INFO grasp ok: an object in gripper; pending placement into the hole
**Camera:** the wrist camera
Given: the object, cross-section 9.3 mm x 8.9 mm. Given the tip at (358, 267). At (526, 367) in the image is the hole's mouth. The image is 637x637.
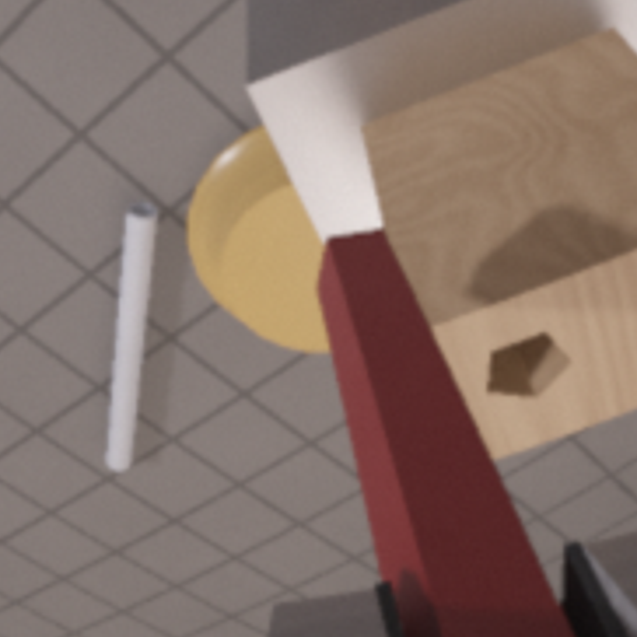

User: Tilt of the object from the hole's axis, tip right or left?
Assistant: Left
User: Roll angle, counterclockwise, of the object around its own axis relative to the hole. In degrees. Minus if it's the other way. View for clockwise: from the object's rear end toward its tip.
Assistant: -15
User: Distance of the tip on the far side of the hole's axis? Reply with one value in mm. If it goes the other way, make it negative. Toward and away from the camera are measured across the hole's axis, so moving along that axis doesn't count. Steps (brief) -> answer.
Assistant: Tip at (358, 267), hole at (526, 367)
Gap along the axis ≈ 1.4 mm
Pushed straight in, it lands at (357, 259)
Its miss has a component of 150.1 px to the near side
Scale that way ≈ 6.7 px/mm
Offset = 150.1 / 6.7 = 22.4 mm
Answer: -22.4
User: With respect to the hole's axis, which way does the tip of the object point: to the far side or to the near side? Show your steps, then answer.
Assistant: If it were straight, the object would be seen about 38° from end-on
It's seen about 23° from end-on
Its rear end leans 38 - 23 = 15° to the near side, so its tip points to the far side
Answer: Far side
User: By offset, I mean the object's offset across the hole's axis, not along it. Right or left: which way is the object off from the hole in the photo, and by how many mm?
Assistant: Left, 14.8 mm
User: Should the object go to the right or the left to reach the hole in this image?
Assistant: The right
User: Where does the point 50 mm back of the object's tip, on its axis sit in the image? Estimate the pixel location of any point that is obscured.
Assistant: (478, 607)
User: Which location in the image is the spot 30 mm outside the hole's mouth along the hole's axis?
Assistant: (593, 578)
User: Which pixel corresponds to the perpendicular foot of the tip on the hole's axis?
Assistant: (529, 375)
